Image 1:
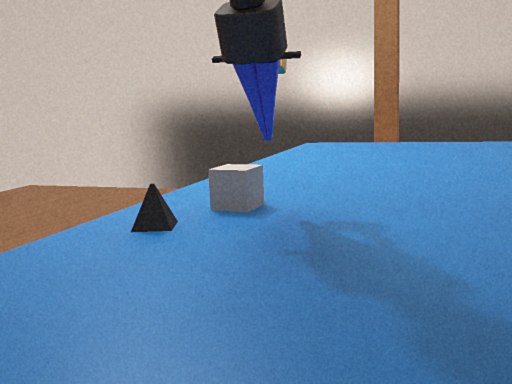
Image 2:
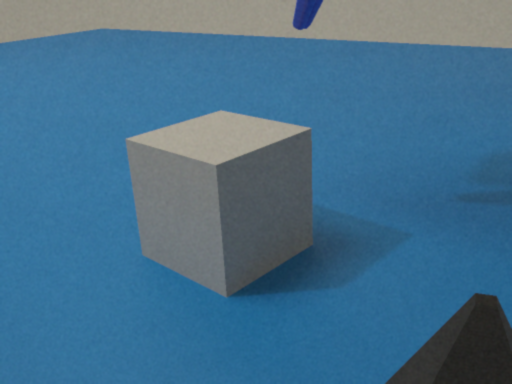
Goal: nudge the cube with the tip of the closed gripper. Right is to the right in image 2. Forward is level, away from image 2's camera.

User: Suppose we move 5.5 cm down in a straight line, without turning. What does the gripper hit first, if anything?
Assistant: Nothing
